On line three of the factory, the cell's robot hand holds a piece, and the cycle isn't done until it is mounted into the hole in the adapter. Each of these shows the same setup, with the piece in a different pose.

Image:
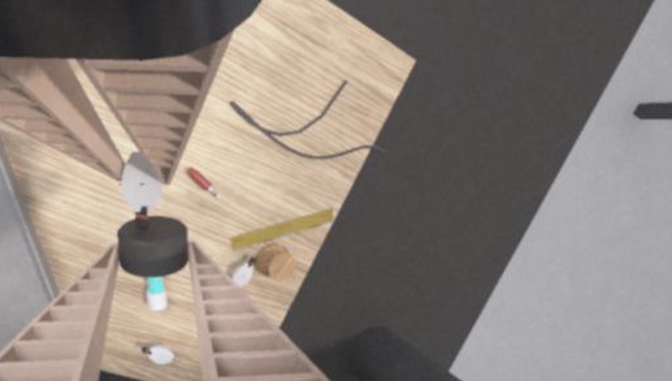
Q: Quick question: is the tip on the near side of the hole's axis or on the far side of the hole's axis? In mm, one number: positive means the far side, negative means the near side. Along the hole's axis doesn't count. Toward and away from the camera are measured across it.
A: -0.4
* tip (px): (143, 226)
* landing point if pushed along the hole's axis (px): (143, 227)
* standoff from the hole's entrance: 0.3 mm

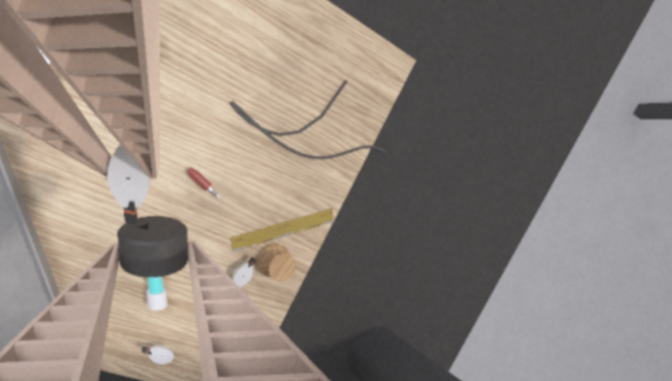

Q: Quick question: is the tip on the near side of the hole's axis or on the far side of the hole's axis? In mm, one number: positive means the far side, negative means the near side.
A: -2.0
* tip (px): (132, 222)
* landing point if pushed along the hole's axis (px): (133, 229)
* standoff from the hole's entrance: 3.1 mm

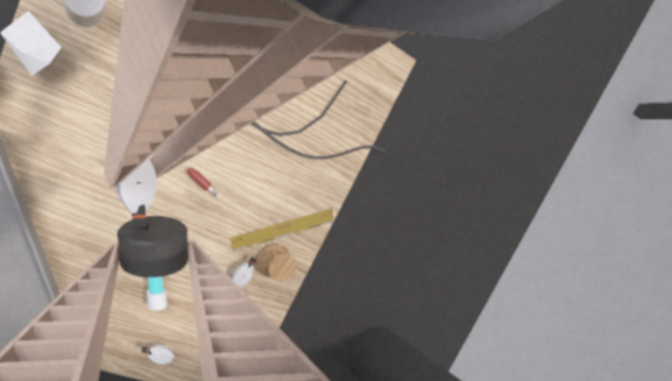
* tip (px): (140, 226)
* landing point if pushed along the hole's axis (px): (140, 226)
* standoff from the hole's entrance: 0.3 mm

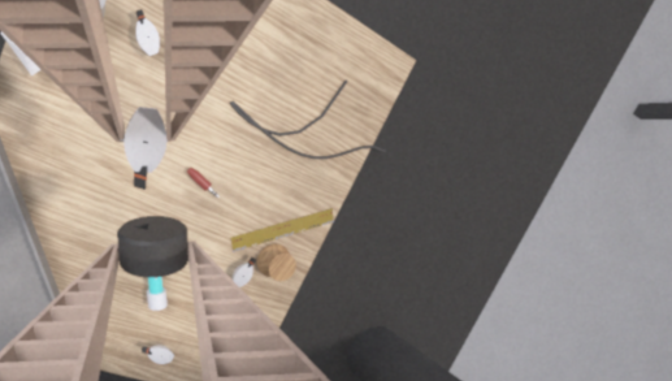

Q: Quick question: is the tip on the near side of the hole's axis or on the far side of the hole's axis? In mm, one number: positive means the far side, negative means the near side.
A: 1.7
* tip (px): (141, 187)
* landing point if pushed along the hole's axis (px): (143, 225)
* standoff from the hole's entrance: 17.5 mm

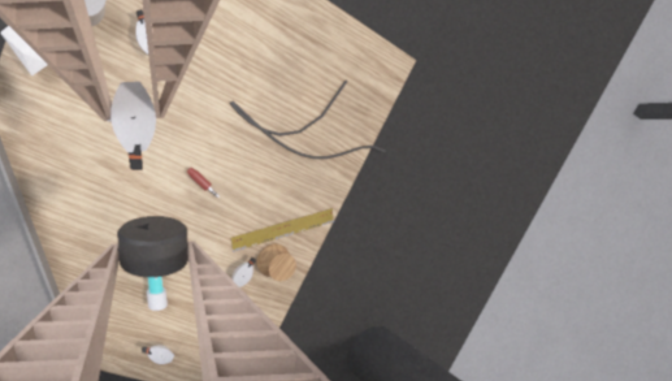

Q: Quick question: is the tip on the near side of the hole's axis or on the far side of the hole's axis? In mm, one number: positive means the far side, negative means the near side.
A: -4.0
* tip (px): (138, 169)
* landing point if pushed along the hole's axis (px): (142, 230)
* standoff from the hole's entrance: 26.9 mm

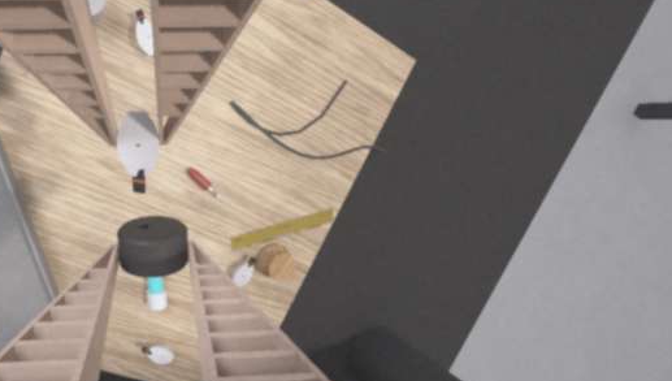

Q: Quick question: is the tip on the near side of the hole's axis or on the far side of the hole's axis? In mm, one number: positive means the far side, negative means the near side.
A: 0.0
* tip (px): (141, 192)
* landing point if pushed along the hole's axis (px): (143, 226)
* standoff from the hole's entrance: 15.9 mm

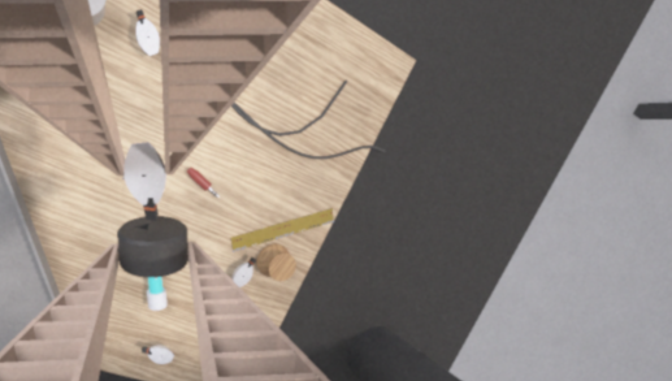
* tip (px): (153, 218)
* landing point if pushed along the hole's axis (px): (154, 226)
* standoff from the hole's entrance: 3.6 mm

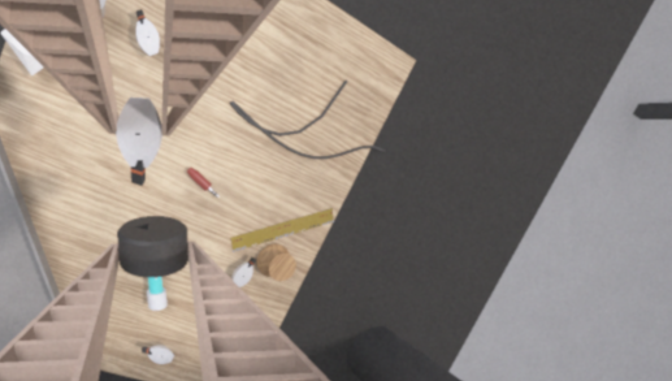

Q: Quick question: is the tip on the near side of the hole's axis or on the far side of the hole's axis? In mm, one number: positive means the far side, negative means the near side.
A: -6.1
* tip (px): (139, 183)
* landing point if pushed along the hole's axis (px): (142, 232)
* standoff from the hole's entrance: 21.5 mm
